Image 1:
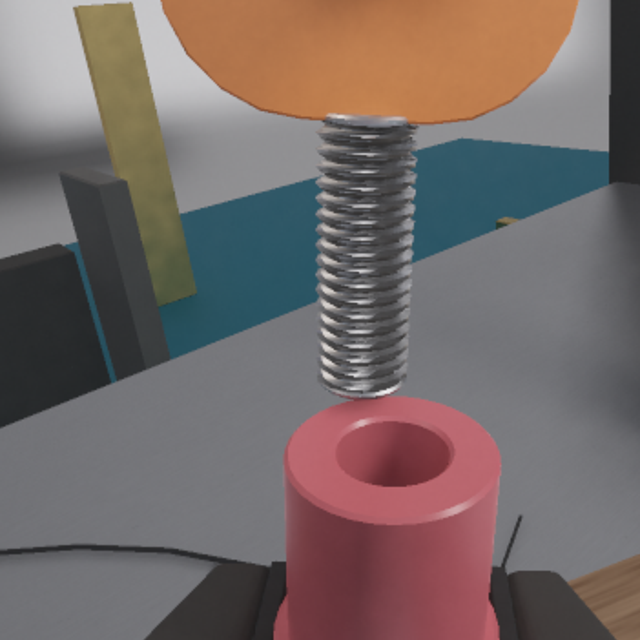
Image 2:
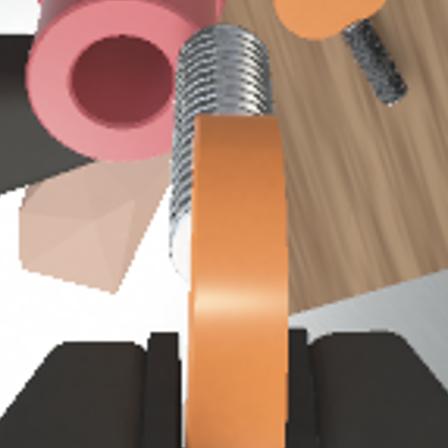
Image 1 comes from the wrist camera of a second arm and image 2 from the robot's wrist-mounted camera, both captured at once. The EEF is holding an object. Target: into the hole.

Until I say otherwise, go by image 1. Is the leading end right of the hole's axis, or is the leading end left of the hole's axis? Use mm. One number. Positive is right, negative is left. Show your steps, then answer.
Leading end at [362, 378], hole at [392, 448]
Gap along the axis ≈ 1.7 mm
Pushed straight in, it lands at [361, 392]
Its miss has a component of 32.2 px left
Scale that way ≈ 9.78 px/mm
Offset = 32.2 / 9.78 = 3.3 mm
So: -3.3
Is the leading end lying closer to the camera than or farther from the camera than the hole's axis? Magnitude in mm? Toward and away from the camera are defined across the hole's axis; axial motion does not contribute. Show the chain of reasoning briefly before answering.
Image 1: leading end at [362, 378], hole at [392, 448]
Image 2: leading end at [223, 62], hole at [122, 82]
Let g be the gap along the axis, d the offset away from image 1's camera, and s the offset to the right in image 1
s ≈ -3.3 mm
In image 1 it looks 7.3 mm out along the axis: 0.83 g + 0.56 d + 0.02 s = 7.3
In image 2 it looks 10.2 mm across the axis (right is positive): 1.0 d + 0.1 s = 10.2
Solving: g = 1.8 mm, d = 10.5 mm
So: 10.5 mm farther
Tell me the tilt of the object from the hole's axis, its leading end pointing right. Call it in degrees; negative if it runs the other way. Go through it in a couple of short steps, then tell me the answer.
Leading end at [362, 378]
30 mm back along its center line: [368, 95]
If it were straight, that would be at [366, 95]
The difference has a component of 1.9 px right
At about 10.65 px/mm, that's 1.9 / 10.65 = 0.2 mm
Its tail end leans asin(0.2 / 30) = 0° that way
So: 0
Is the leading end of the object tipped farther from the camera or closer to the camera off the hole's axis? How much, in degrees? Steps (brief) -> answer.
If it were straight, the object would be seen about 62° from end-on
It's seen about 61° from end-on
Its tail end leans 62 - 61 = 1° closer to the camera, so its leading end points farther from the camera
So: 1° farther
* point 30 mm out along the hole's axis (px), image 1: [403, 130]
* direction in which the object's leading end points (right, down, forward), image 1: [-0.05, 0.94, 0.34]
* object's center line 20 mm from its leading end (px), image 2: [225, 183]
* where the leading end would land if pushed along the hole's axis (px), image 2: [222, 54]
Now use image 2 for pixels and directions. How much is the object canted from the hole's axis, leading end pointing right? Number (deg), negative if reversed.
+1
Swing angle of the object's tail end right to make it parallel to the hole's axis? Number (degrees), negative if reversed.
+1
